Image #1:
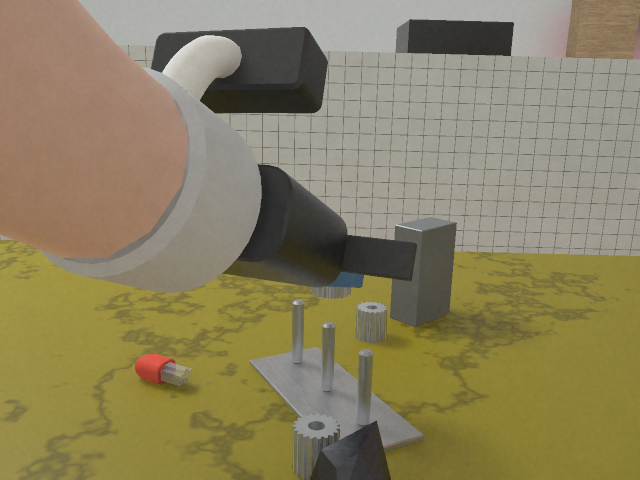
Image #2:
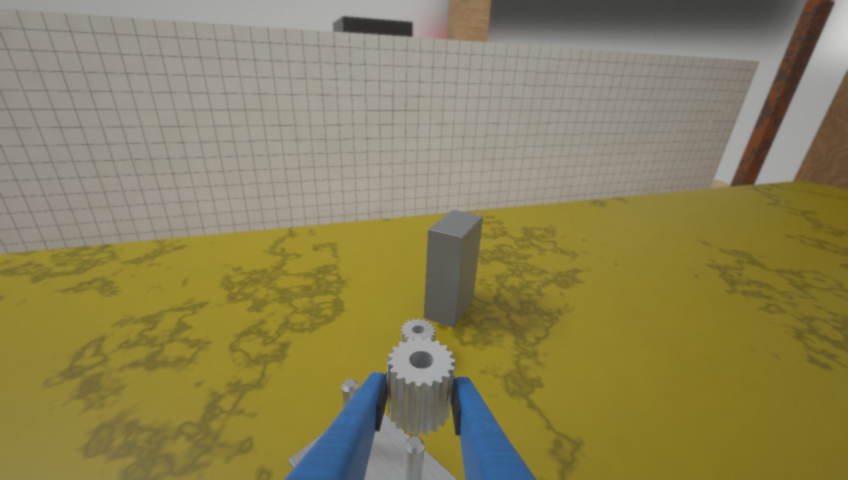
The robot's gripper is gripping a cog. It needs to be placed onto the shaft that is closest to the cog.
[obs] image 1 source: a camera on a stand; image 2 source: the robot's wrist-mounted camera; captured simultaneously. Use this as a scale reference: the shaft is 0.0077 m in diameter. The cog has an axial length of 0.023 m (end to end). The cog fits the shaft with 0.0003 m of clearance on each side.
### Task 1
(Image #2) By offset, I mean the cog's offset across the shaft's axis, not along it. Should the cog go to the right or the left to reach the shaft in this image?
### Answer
The left
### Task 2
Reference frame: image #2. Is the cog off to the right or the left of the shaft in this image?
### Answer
The right
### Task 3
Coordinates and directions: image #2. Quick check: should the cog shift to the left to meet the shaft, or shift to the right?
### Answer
It should shift to the left.
